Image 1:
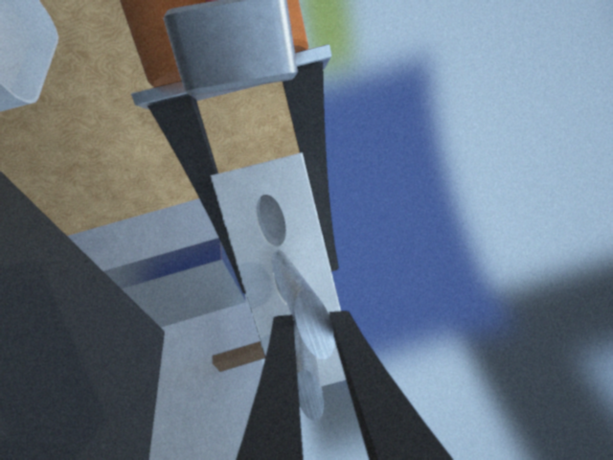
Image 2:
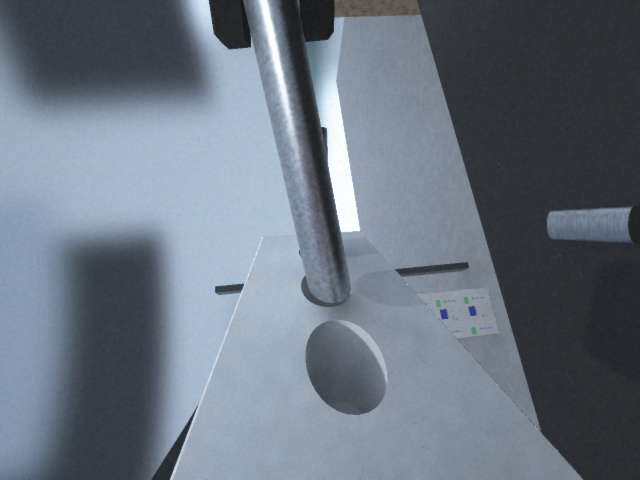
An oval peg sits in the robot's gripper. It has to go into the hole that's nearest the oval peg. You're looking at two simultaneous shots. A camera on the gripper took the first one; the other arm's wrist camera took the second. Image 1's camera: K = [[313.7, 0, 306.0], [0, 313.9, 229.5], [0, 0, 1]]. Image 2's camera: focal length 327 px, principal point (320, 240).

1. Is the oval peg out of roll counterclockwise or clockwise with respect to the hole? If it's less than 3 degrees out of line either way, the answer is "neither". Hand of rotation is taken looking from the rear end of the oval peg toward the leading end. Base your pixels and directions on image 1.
Counterclockwise
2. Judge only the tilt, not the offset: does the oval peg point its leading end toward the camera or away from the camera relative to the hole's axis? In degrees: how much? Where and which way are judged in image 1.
Away, 3 degrees
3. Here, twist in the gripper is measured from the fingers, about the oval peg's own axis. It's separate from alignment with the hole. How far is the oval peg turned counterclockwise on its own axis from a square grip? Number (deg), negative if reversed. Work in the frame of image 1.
+16
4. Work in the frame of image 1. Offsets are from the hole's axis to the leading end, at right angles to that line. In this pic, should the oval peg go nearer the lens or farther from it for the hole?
Farther
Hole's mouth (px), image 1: (288, 282)
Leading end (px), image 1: (284, 272)
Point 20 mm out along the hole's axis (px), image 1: (288, 297)
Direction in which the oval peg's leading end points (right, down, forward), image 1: [-0.21, -0.12, 0.97]
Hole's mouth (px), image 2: (325, 285)
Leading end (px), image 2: (328, 282)
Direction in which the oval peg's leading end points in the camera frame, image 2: [0.20, 0.94, 0.26]
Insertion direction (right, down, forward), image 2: [0.04, 0.97, 0.25]
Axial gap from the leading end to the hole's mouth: 3.7 mm
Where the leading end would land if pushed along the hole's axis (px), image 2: (328, 295)
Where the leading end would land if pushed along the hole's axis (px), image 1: (284, 269)
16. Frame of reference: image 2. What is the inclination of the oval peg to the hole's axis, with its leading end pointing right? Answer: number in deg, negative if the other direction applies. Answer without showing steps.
+9
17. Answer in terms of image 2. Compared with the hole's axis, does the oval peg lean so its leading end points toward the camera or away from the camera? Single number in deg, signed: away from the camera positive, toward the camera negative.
+1
